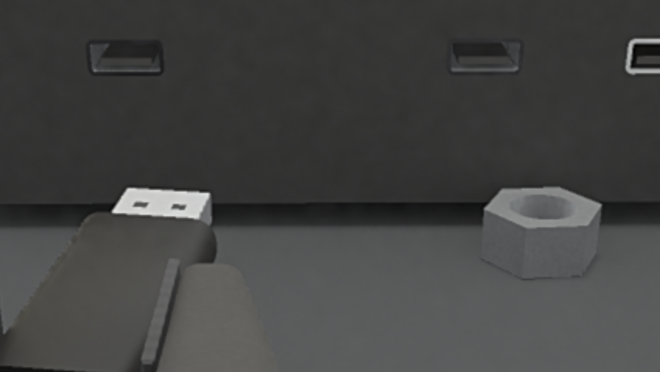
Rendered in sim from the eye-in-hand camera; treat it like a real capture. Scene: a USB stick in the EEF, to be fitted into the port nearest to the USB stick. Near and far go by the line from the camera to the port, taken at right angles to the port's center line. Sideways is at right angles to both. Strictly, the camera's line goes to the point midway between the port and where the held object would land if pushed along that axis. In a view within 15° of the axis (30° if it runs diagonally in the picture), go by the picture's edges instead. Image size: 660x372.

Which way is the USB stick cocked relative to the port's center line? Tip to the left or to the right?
Right
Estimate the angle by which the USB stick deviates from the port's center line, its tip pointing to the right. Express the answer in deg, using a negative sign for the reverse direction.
5
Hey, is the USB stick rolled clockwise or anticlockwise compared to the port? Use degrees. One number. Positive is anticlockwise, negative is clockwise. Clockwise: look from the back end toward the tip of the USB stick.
-2
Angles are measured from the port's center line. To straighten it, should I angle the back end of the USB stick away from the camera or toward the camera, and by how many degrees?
Toward the camera, 4 degrees
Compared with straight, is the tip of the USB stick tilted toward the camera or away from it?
The tip is tilted 4° toward the camera.
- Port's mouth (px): (125, 57)
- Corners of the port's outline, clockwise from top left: (89, 44), (158, 43), (160, 71), (92, 71)
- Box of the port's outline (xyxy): [89, 43, 160, 71]
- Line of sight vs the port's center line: 17 degrees
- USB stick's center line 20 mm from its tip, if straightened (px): (151, 263)
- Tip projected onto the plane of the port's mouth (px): (206, 85)
